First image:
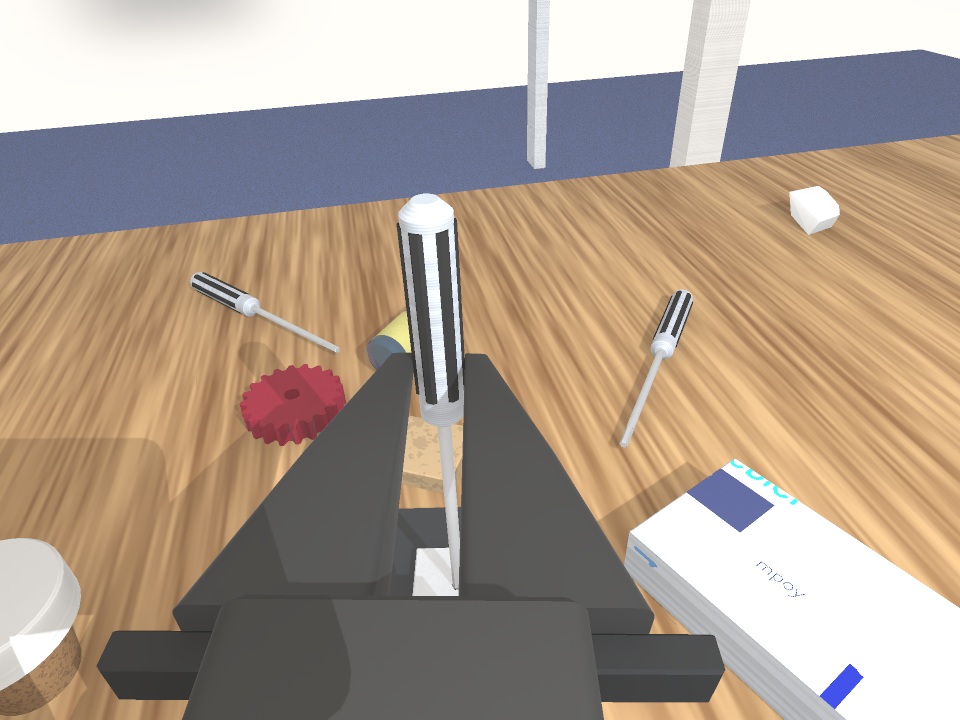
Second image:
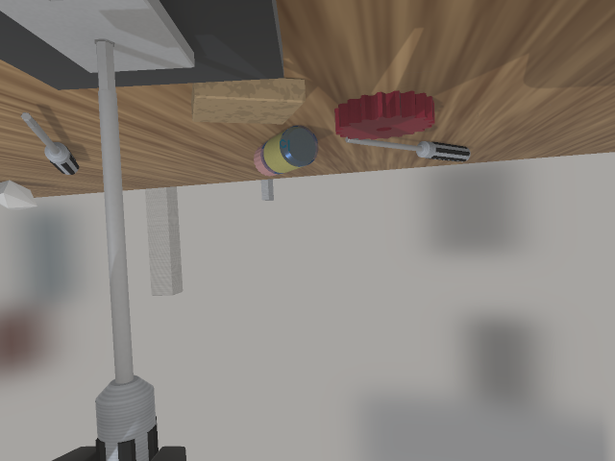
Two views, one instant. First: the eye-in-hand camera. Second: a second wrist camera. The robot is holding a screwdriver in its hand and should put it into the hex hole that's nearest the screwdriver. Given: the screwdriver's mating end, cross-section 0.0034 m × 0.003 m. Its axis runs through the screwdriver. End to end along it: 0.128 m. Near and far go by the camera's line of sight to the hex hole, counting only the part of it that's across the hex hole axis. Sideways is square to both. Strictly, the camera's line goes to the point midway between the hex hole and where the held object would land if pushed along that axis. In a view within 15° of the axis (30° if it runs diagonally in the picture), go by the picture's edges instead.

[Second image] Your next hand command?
It's lined up and straight, so guide it straight in.
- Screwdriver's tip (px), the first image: (458, 584)
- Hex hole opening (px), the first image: (458, 584)
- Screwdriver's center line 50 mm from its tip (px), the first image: (448, 474)
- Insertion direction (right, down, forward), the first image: [0.03, 0.80, 0.59]
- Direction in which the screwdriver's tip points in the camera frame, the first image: [0.03, 0.80, 0.59]
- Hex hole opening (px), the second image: (104, 43)
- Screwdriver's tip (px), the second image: (104, 43)
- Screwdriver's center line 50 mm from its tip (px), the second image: (119, 286)
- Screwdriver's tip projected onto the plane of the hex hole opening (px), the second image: (104, 43)
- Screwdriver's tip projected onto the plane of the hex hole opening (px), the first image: (458, 584)
